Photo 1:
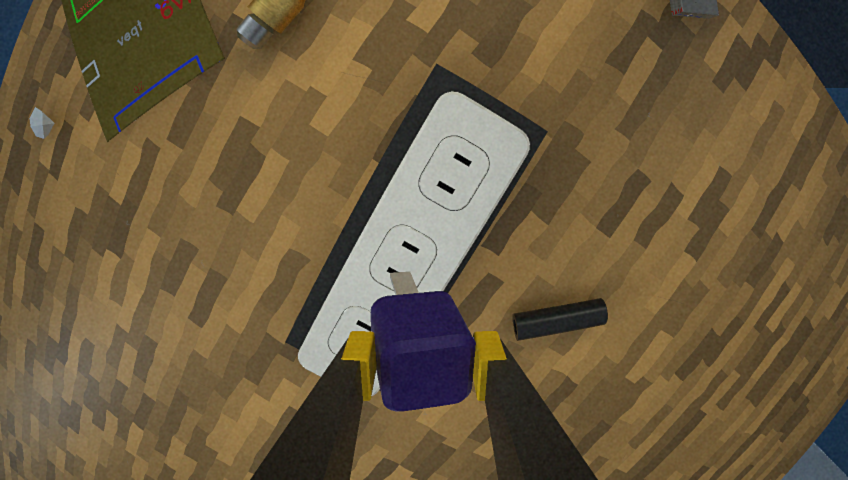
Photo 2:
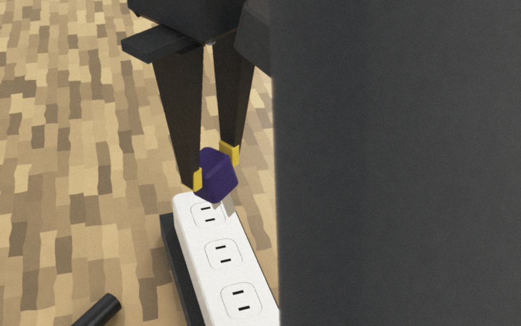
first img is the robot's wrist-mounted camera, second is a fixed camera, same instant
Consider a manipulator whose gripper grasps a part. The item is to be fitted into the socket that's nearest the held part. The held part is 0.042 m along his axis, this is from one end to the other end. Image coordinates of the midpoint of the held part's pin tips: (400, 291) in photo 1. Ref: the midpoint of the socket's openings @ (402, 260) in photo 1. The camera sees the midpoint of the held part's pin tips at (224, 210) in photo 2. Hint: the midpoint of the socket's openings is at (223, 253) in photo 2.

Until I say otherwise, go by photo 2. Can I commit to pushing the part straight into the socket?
Not yet. Swing the part's rear end 15° to the right and 3° away from the viewer, pivoting on its leading end. Roll it 30° clockwise, as seen from its rear end. Shift the part 1.4 mm to the left and 2.9 mm away from the viewer. Then guide it straight in.

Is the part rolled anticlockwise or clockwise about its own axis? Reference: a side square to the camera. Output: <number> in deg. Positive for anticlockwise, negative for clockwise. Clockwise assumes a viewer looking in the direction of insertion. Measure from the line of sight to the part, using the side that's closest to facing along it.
31
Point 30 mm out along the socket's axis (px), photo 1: (398, 287)
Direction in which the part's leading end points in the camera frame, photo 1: [-0.21, -0.39, 0.89]
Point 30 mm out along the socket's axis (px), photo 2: (222, 221)
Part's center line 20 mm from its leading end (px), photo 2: (215, 187)
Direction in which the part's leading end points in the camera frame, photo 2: [0.23, 0.73, 0.64]
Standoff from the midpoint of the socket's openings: 41.8 mm
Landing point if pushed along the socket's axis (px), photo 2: (225, 257)
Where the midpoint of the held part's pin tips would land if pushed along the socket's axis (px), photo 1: (405, 253)

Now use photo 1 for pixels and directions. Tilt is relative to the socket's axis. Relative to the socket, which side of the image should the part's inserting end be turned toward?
Right
